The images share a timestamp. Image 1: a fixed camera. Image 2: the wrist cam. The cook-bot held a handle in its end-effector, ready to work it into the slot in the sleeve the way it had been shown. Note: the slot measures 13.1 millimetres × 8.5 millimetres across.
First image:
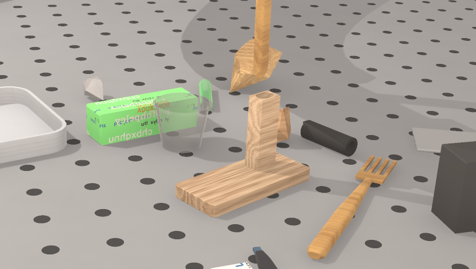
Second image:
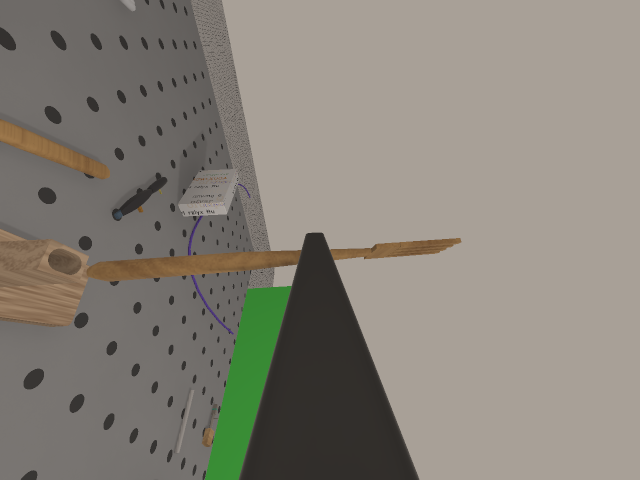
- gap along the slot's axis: 11.9 mm
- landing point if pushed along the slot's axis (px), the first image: (259, 93)
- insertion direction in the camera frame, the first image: [-0.06, 0.92, 0.39]
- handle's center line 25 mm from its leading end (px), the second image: (164, 267)
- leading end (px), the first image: (260, 75)
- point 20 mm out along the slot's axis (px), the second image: (118, 258)
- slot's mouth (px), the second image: (65, 261)
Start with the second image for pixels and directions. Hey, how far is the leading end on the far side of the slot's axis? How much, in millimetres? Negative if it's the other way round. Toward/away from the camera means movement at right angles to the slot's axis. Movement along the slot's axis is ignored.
-1.7
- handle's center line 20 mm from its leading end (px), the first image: (261, 46)
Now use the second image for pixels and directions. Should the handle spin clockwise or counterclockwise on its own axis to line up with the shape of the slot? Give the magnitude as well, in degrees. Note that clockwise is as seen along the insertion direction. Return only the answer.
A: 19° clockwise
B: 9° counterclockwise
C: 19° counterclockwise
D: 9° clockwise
D
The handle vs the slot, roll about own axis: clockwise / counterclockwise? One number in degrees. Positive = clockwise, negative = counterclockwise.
-9
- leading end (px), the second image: (93, 272)
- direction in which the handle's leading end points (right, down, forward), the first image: [-0.03, 0.88, 0.48]
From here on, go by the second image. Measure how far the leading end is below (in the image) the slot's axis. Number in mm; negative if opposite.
4.7
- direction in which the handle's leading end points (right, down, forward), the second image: [-0.99, 0.06, -0.14]
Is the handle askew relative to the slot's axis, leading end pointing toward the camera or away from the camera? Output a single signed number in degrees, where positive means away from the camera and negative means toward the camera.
-6
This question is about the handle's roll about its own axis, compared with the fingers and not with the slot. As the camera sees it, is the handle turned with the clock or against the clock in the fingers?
against
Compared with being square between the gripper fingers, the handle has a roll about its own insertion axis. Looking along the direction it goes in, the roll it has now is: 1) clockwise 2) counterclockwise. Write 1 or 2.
2
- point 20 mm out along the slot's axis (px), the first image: (267, 65)
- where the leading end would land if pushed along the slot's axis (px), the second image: (61, 274)
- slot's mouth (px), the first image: (264, 95)
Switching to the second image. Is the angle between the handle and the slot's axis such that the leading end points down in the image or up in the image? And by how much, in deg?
1° down
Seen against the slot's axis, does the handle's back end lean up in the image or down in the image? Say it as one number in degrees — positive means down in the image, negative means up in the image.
-1
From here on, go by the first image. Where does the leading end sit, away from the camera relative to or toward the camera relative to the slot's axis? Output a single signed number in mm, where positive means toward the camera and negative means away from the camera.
-3.2
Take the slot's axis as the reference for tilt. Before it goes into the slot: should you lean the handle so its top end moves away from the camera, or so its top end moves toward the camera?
away
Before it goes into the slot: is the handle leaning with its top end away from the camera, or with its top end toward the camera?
toward
